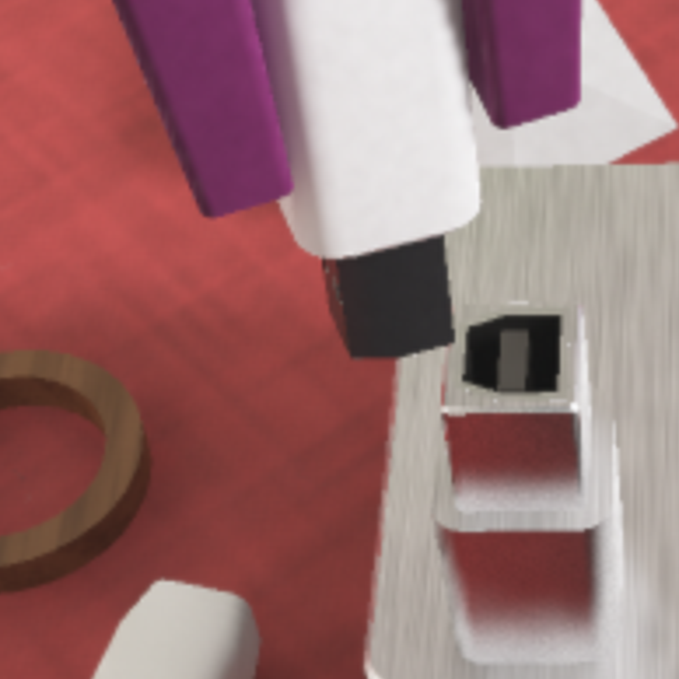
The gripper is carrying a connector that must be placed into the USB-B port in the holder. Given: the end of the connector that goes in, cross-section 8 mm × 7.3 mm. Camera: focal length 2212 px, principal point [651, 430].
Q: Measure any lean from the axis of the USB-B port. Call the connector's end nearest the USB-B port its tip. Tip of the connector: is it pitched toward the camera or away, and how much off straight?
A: Toward, 6°
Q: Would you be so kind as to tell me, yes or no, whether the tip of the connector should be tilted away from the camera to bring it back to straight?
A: Yes
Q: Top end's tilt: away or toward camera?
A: away
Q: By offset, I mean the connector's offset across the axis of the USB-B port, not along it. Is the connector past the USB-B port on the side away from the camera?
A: No
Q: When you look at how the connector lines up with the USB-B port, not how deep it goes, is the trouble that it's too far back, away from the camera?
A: No
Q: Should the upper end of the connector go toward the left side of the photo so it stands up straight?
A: Yes
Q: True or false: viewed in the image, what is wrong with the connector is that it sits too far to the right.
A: False
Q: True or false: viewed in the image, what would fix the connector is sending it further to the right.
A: True
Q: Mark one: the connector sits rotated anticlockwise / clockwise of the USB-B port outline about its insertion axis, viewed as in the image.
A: anticlockwise
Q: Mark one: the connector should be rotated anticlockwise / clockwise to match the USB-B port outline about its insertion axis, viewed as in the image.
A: clockwise
